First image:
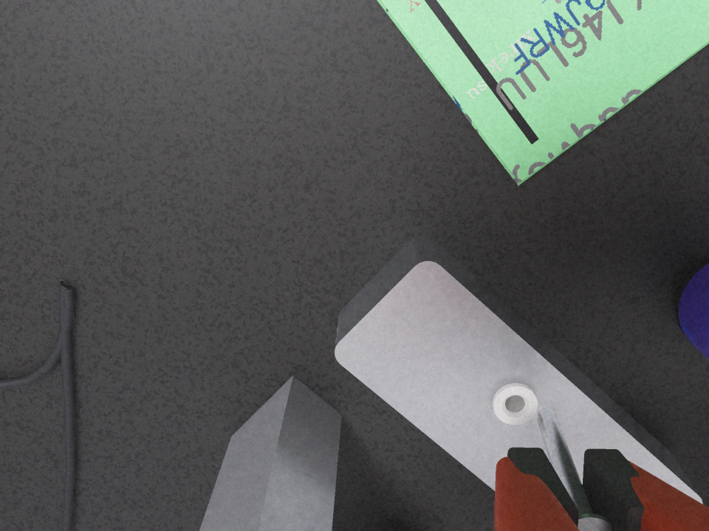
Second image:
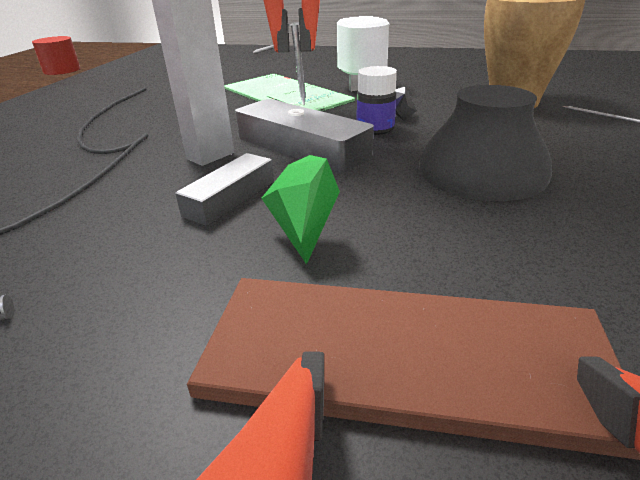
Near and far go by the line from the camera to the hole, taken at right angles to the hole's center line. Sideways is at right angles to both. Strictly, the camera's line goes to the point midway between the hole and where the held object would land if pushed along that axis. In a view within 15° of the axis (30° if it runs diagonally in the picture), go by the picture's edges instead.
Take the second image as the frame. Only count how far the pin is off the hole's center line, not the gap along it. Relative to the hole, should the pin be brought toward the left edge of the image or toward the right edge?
It should be brought toward the left edge.
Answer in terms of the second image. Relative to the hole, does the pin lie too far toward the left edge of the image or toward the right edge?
It lies too far toward the right edge.
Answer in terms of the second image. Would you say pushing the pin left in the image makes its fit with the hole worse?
No
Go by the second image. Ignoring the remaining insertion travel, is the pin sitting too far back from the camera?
Yes.
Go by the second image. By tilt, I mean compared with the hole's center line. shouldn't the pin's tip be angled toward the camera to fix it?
no
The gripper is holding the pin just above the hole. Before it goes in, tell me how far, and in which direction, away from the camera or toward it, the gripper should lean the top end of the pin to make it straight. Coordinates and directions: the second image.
4 degrees, toward the camera
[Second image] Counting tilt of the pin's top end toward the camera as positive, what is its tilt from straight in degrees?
-4°
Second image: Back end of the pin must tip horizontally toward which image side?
Right
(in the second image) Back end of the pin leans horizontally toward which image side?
Left
